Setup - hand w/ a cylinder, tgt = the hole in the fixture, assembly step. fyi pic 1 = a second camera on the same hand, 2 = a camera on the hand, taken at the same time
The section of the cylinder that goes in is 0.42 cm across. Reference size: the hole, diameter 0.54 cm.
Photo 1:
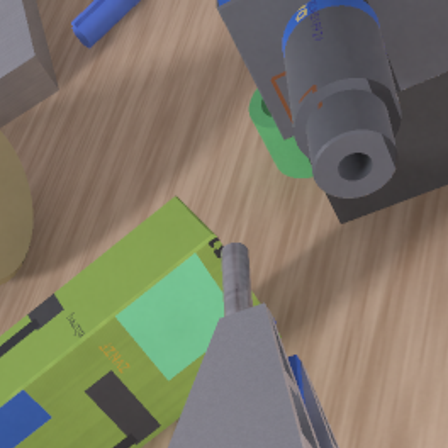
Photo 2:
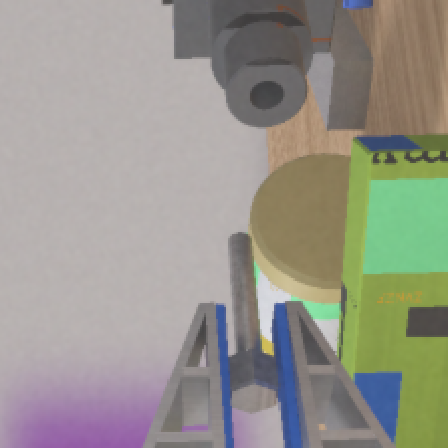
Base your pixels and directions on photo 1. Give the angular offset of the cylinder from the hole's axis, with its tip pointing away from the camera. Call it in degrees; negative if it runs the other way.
-0.1
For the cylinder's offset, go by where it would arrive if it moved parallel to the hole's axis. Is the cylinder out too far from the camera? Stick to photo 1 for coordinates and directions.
Yes
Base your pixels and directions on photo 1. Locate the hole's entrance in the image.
(355, 167)
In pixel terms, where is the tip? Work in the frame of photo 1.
(234, 250)
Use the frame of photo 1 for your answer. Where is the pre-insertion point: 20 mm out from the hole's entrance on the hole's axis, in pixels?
(372, 257)
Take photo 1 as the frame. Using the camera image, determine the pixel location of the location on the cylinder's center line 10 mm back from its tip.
(237, 298)
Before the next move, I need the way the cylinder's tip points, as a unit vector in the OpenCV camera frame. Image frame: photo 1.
[0.01, -0.80, 0.60]
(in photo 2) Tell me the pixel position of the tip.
(239, 239)
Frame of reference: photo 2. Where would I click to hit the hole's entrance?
(266, 95)
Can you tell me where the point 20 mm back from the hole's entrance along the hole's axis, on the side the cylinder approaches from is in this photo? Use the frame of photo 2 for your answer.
(277, 177)
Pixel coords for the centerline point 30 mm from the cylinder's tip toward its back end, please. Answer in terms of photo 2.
(251, 381)
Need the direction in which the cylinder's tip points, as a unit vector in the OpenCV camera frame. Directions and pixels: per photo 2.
[0.01, -0.80, 0.60]
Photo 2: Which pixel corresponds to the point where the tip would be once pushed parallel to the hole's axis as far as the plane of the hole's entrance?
(235, 189)
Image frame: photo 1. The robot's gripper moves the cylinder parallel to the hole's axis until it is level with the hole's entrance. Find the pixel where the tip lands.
(230, 194)
